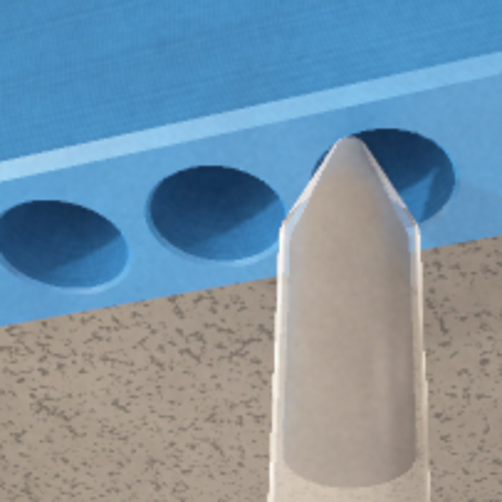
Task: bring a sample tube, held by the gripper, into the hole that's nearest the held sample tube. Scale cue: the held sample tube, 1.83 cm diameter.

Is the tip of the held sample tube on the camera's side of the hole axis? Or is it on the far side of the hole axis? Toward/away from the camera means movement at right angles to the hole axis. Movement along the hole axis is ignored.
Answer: Camera's side
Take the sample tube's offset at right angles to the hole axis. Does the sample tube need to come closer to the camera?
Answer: No.
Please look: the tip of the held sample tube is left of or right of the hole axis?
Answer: Left
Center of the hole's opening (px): [385, 186]
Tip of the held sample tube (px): [349, 149]
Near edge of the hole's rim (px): [385, 132]
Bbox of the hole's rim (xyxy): [315, 132, 455, 234]
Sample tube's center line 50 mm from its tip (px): [349, 461]
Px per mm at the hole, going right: 7.0
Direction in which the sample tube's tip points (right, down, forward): [0.00, -0.87, 0.49]
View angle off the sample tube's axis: 44°
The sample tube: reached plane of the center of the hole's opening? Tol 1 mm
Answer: Yes
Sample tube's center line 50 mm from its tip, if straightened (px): [349, 461]
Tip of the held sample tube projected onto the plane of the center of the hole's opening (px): [349, 148]
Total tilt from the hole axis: 0°
